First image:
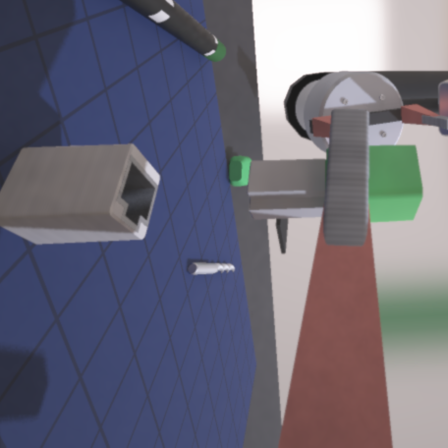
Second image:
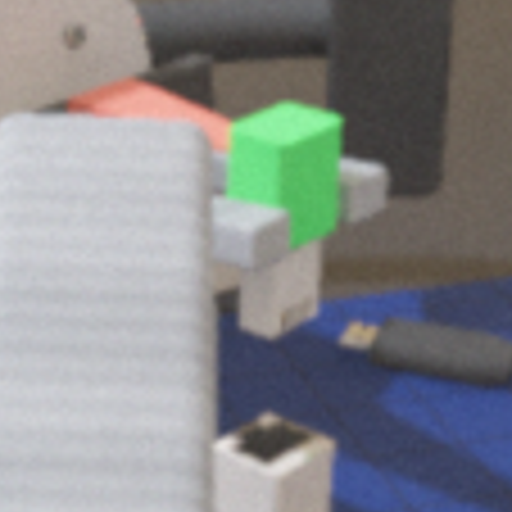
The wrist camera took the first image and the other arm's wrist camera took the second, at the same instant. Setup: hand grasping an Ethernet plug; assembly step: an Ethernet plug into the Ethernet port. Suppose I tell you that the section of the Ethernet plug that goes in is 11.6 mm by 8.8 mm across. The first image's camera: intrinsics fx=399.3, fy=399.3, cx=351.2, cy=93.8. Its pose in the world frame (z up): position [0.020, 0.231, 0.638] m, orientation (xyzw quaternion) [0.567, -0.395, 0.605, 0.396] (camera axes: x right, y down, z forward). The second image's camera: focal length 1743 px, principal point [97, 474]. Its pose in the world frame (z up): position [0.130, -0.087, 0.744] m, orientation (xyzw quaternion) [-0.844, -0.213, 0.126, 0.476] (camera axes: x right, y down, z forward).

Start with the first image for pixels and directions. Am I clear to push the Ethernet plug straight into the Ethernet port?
Yes. It's lined up and straight, so guide it straight in.
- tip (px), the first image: [253, 188]
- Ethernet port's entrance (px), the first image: [139, 192]
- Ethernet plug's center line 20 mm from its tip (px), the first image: [351, 185]
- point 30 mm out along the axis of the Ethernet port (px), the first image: [289, 186]
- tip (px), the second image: [278, 320]
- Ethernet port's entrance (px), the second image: [273, 442]
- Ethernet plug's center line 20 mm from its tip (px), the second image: [282, 204]
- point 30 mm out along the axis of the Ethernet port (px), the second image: [281, 278]
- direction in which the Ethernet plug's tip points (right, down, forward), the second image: [0.02, 0.86, 0.51]
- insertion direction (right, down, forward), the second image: [0.01, 0.86, 0.51]
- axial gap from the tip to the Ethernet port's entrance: 2.3 cm
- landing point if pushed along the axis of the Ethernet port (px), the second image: [272, 443]
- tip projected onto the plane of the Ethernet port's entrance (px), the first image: [139, 193]
